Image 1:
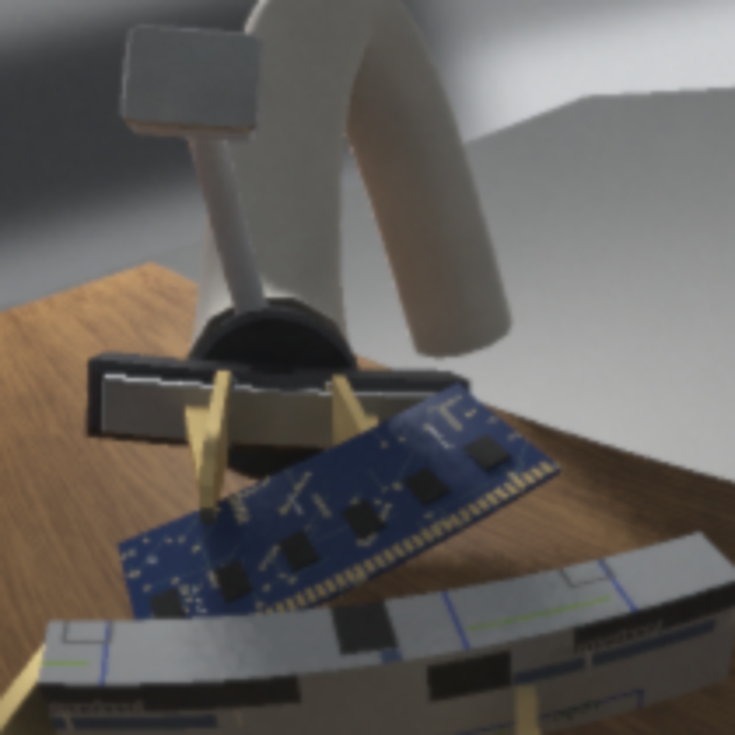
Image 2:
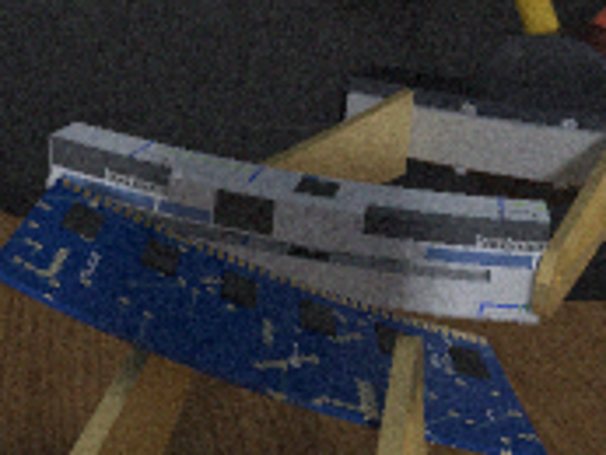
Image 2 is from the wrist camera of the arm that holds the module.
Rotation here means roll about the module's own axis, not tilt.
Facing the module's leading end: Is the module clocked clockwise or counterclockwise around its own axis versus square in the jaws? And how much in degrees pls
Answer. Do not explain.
Counterclockwise, 25°
